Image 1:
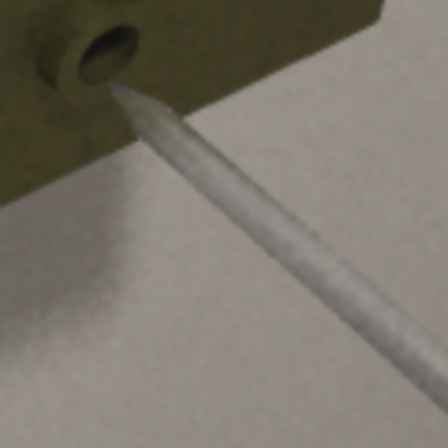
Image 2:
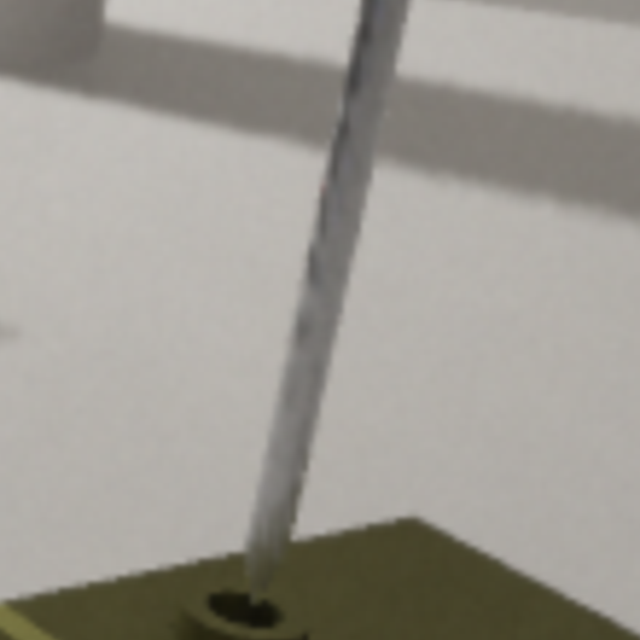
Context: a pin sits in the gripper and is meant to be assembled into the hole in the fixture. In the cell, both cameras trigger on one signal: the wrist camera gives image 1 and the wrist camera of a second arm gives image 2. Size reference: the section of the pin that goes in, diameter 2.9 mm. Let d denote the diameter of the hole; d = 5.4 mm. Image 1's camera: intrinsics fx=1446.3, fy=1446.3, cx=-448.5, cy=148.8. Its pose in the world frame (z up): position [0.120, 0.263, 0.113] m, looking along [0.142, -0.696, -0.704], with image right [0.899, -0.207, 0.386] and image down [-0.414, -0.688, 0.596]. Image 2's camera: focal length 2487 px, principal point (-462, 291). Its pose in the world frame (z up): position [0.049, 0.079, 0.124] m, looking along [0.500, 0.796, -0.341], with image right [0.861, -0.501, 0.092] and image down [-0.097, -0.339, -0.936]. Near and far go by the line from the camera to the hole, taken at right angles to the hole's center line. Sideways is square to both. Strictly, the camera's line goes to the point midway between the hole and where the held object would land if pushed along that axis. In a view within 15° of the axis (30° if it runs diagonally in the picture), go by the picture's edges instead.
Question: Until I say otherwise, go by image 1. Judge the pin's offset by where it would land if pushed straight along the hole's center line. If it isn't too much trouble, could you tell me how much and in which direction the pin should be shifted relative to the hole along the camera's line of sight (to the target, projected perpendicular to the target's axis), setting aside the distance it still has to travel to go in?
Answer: 0.7 mm toward the camera

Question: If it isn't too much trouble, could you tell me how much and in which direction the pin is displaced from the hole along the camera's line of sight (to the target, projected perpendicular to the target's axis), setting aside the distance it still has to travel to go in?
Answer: 0.7 mm away from the camera

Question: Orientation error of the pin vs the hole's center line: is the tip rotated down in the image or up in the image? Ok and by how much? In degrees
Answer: Up, 0.6 deg
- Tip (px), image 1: (109, 83)
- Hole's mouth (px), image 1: (108, 55)
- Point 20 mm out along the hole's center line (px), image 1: (312, 226)
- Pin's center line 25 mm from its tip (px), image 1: (372, 314)
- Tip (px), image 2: (254, 603)
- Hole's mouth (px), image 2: (244, 609)
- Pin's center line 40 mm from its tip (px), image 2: (377, 39)
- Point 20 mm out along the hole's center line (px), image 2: (301, 341)
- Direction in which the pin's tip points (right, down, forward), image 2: [-0.09, 0.93, 0.35]
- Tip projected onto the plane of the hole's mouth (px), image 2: (251, 620)
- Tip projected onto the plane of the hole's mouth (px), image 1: (98, 73)

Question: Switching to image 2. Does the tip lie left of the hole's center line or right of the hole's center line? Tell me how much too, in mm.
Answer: Right, 0.6 mm
